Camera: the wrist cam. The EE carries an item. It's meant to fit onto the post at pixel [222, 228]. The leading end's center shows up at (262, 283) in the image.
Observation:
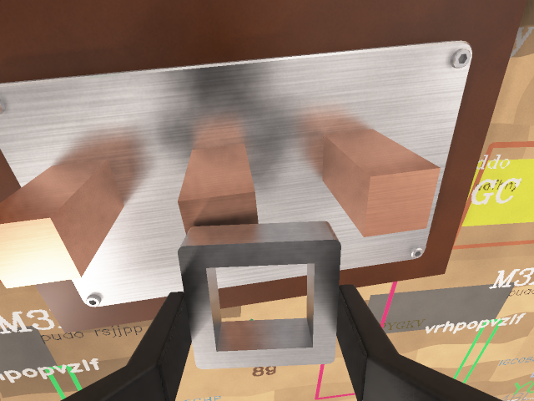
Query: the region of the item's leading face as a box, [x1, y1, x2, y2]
[187, 220, 330, 338]

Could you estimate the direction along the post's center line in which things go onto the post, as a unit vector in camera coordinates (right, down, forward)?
[-0.13, -0.48, 0.87]

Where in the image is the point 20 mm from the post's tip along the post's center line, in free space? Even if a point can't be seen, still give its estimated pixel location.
(222, 283)

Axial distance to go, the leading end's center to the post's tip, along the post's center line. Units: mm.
6 mm

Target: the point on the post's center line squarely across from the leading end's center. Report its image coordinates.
(222, 241)

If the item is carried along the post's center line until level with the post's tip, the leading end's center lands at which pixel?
(260, 269)

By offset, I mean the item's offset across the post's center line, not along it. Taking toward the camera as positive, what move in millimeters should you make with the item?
16 mm

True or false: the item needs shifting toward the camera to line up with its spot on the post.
True

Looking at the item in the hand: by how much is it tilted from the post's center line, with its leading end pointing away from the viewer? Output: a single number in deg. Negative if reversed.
9

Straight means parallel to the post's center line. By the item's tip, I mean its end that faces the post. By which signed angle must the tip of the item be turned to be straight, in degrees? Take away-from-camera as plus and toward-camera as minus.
-9°

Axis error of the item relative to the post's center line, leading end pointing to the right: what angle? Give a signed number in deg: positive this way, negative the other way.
6

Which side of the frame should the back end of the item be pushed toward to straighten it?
Right

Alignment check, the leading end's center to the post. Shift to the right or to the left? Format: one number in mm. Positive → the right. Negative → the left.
-9

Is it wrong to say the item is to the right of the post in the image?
No

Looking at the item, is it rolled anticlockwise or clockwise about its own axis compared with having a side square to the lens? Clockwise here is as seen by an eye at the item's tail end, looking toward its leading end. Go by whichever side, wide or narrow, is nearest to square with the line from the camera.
anticlockwise

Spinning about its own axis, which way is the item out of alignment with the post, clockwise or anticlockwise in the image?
It's out clockwise.

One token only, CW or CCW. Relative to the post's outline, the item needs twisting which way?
CCW
